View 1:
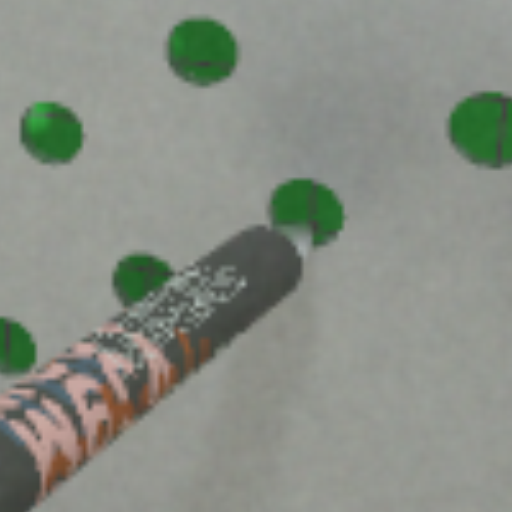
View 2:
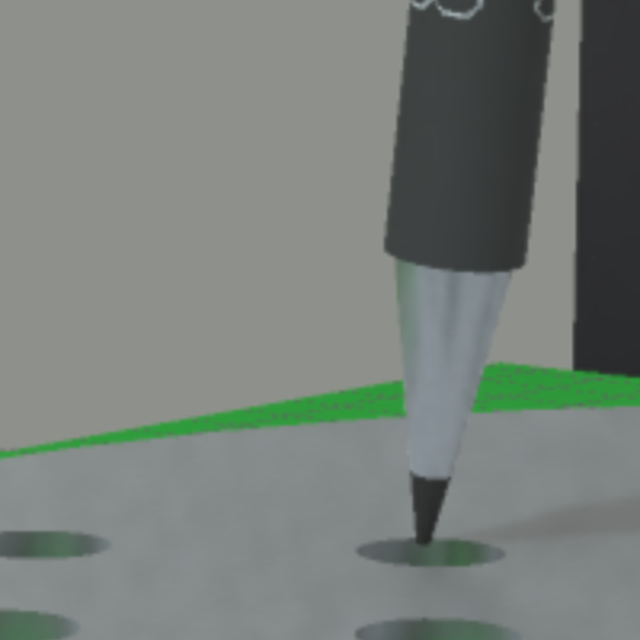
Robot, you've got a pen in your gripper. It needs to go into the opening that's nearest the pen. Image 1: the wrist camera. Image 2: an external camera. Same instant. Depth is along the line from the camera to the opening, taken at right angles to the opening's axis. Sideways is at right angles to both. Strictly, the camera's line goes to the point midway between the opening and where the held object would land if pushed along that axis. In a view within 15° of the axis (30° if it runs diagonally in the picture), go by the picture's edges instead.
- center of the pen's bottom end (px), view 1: (315, 224)
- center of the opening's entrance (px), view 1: (305, 213)
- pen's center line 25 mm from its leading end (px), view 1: (241, 280)
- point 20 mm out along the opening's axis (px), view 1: (271, 271)
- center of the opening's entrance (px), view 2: (430, 552)
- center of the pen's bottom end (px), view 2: (423, 543)
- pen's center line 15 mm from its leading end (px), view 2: (450, 299)
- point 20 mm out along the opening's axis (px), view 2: (437, 214)
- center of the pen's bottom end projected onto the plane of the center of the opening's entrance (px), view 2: (423, 547)
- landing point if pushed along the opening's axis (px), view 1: (315, 223)
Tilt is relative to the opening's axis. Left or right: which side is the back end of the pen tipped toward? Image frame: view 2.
Right
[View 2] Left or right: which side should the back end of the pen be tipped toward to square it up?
Left
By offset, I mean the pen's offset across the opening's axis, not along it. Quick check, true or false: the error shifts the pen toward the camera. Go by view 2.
False
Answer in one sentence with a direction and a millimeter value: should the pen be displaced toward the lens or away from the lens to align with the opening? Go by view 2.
It should be displaced 1.6 mm toward the lens.
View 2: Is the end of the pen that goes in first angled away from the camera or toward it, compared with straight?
away
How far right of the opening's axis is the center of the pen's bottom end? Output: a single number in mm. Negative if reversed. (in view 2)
-0.5
